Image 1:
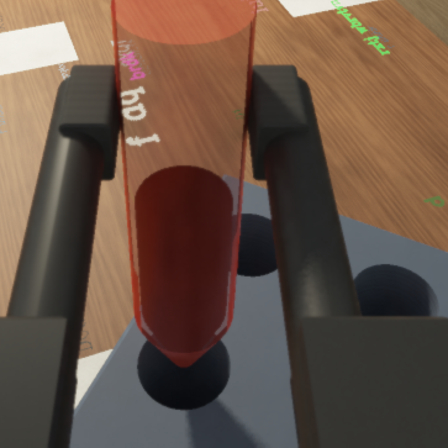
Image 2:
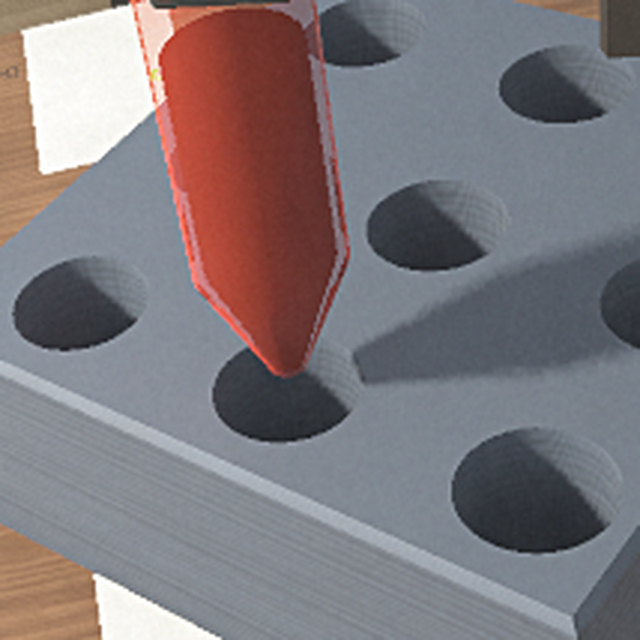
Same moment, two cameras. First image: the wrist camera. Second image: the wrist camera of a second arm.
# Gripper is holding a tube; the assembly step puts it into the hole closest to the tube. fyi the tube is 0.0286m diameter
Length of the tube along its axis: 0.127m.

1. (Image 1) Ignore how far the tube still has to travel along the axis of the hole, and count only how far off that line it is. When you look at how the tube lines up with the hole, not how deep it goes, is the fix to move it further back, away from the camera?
Yes
